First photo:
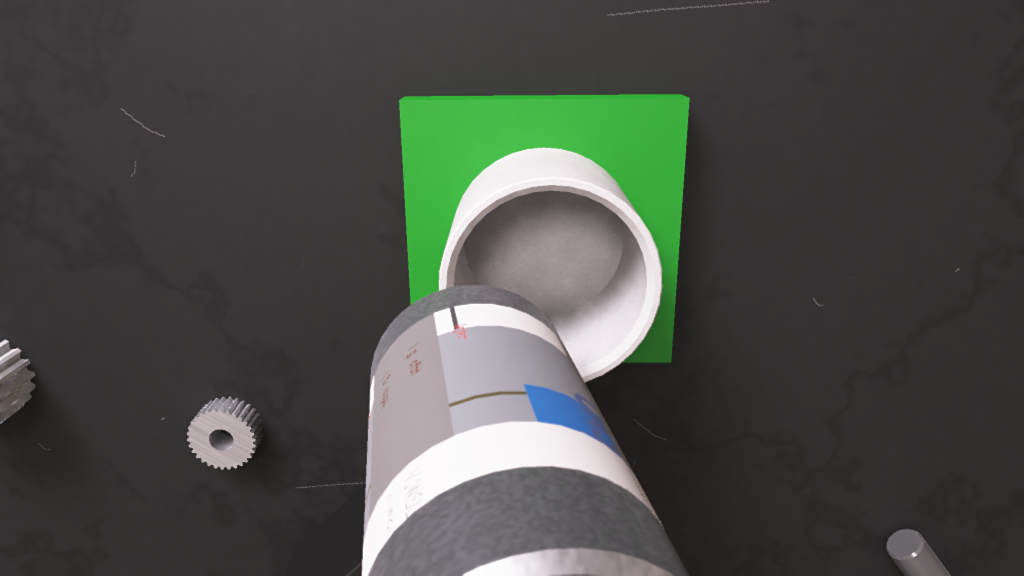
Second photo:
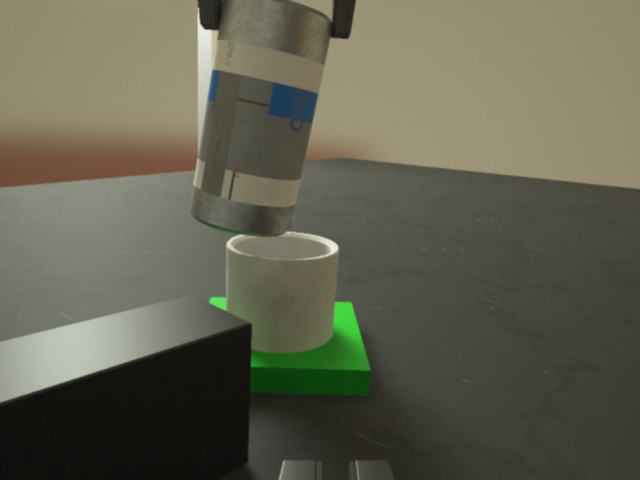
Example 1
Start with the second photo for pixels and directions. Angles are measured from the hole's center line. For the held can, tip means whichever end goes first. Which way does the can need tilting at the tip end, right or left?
Right
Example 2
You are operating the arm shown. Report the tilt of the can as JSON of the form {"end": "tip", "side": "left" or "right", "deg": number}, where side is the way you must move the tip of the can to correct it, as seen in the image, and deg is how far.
{"end": "tip", "side": "right", "deg": 9}
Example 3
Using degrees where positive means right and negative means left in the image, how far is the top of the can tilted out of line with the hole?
9°
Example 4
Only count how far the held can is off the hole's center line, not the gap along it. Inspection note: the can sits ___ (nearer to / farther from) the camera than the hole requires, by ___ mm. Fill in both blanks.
Nearer to, 15.8 mm
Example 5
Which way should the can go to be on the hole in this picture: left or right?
right
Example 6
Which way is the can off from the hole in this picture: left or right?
left
